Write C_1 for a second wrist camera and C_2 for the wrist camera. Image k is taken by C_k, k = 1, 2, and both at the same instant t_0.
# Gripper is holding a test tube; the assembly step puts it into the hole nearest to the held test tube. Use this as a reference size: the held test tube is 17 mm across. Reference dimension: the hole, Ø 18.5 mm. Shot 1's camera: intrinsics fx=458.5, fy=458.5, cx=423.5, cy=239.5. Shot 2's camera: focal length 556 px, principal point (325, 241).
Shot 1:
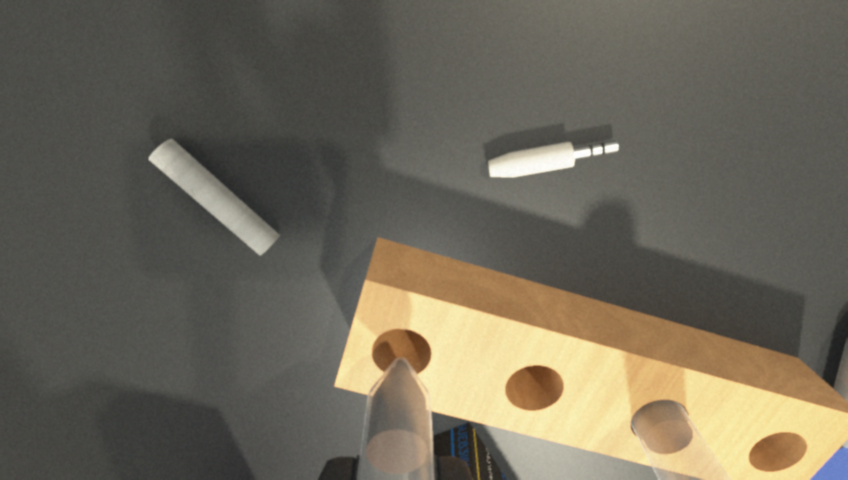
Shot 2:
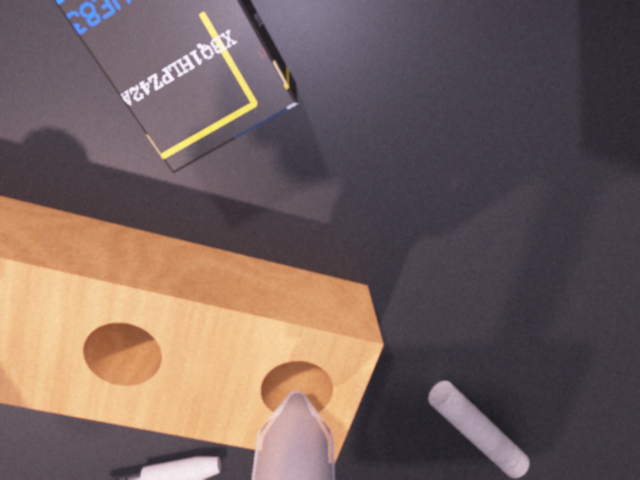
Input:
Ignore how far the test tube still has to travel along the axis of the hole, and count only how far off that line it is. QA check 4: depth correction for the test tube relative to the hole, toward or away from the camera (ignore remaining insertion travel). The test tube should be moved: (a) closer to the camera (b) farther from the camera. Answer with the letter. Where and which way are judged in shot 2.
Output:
b
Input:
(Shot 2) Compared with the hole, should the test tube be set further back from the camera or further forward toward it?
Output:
Further back
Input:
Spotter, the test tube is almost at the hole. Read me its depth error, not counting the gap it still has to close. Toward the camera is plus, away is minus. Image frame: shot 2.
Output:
+1 mm
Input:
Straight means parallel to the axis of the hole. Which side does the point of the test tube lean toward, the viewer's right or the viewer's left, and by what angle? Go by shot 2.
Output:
The viewer's right, 2°
